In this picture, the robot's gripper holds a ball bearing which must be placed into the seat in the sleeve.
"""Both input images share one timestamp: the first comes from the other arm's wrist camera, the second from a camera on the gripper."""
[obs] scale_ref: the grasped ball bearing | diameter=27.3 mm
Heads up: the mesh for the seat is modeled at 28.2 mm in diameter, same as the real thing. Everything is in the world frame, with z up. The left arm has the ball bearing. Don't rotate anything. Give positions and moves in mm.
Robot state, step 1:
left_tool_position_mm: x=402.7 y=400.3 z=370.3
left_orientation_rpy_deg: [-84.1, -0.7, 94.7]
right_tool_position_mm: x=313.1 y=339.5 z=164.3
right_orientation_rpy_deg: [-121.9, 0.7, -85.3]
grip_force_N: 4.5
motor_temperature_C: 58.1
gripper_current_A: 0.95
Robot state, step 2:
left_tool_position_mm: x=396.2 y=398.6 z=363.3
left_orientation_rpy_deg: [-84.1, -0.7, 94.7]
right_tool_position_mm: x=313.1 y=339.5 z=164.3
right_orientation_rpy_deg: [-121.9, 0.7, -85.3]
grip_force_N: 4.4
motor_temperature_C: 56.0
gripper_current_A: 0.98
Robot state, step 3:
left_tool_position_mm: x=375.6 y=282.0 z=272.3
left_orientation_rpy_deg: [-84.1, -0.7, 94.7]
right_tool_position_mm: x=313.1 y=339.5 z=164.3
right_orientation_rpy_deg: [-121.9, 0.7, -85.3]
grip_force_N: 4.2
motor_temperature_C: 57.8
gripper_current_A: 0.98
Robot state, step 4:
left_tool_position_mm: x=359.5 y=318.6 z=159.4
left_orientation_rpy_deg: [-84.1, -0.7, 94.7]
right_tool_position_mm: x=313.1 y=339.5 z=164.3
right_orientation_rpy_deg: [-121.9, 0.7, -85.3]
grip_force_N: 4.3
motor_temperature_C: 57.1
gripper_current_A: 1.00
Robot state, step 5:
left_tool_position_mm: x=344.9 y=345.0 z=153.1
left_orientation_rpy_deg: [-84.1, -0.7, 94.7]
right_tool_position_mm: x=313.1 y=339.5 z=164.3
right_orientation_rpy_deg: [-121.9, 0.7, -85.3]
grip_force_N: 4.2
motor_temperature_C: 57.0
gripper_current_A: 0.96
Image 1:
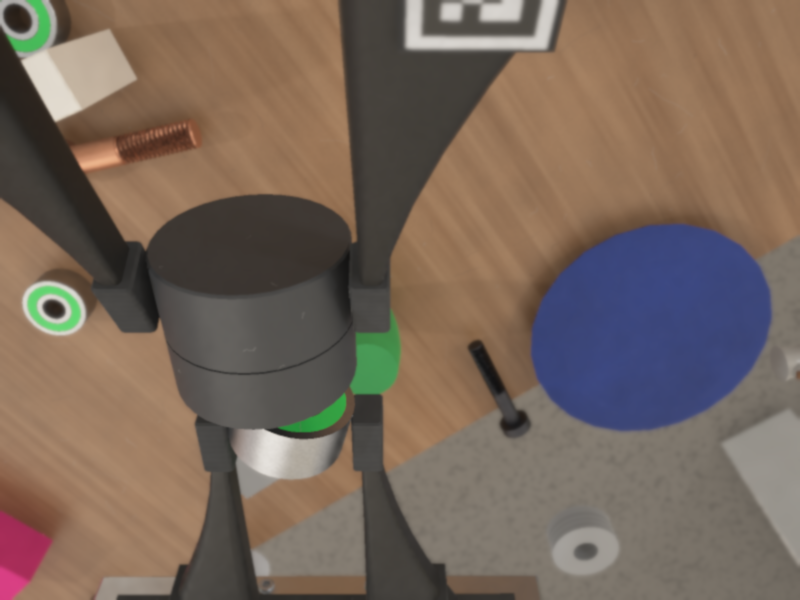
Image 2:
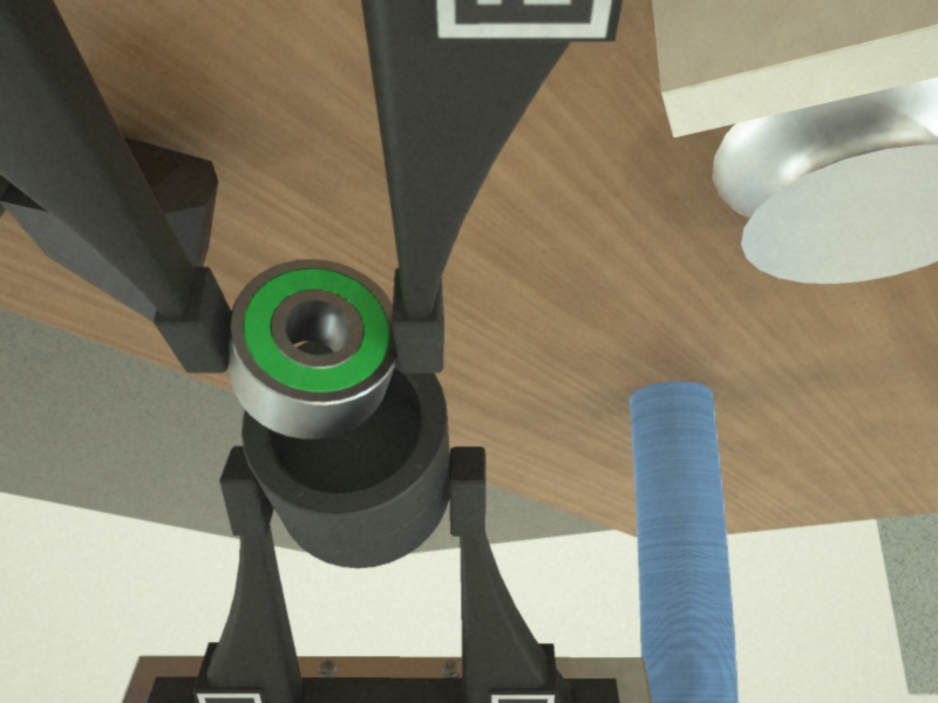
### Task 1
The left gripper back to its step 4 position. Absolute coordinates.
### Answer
x=359.5 y=318.6 z=159.4
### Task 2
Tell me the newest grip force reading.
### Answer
4.2 N
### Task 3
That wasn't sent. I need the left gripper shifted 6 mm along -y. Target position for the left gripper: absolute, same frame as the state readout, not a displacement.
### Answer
x=344.9 y=339.0 z=153.1
